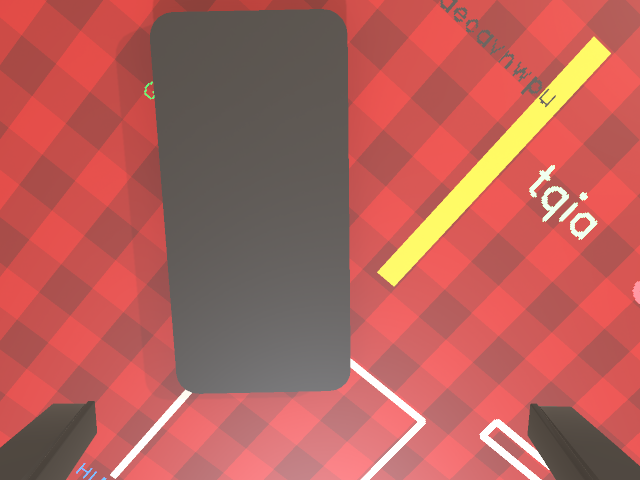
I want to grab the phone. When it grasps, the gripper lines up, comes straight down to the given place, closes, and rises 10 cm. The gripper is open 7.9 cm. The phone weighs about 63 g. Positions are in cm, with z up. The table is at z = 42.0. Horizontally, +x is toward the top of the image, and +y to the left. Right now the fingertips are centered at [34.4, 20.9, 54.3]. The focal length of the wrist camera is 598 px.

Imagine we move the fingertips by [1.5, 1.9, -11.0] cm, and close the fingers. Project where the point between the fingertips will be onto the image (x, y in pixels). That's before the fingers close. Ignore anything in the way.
[262, 220]

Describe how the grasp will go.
The fingers miss it, and close on air.

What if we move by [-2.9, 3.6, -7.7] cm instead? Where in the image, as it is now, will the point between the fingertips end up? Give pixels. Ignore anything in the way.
[201, 375]

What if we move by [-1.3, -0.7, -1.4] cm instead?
[345, 440]

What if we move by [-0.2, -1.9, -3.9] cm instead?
[391, 344]
